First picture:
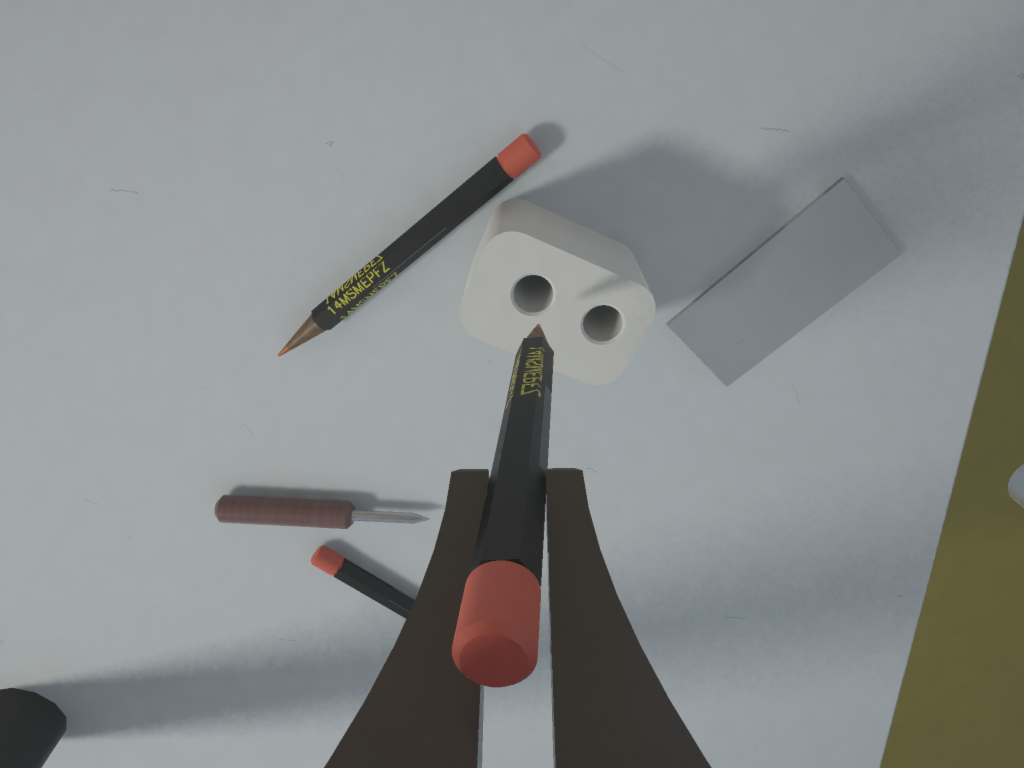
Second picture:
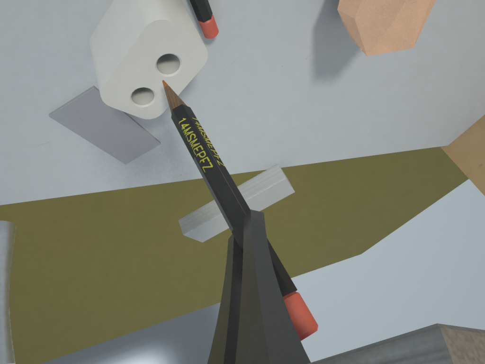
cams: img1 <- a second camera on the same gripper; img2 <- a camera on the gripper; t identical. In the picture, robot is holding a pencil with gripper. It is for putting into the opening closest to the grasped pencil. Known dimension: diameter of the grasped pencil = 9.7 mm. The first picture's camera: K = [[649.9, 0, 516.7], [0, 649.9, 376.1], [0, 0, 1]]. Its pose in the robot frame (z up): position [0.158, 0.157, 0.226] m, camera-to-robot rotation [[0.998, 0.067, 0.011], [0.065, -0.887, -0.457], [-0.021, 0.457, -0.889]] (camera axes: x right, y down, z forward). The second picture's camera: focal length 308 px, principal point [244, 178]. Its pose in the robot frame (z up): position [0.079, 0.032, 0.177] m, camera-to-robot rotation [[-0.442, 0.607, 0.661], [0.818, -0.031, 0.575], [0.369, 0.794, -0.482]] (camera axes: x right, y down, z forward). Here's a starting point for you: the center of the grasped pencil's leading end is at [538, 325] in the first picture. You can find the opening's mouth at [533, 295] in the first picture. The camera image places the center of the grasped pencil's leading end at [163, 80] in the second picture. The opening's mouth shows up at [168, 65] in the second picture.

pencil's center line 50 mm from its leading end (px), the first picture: [529, 395]
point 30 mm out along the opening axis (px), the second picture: [185, 106]
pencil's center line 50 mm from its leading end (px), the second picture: [205, 156]
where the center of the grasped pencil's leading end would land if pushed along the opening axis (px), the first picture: [538, 311]

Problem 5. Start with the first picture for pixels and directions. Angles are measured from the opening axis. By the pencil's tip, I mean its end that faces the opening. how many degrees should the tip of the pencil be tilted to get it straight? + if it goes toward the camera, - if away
+5°

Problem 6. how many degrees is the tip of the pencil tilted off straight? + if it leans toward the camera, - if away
-5°
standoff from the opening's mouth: 0.011 m

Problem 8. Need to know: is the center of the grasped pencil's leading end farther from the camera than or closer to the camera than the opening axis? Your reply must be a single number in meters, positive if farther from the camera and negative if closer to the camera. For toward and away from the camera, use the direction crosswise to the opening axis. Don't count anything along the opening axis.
+0.005

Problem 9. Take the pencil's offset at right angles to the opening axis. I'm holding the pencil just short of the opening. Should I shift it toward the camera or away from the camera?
I should shift it toward the camera.
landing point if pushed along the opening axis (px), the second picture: [157, 66]
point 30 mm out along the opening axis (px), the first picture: [533, 335]
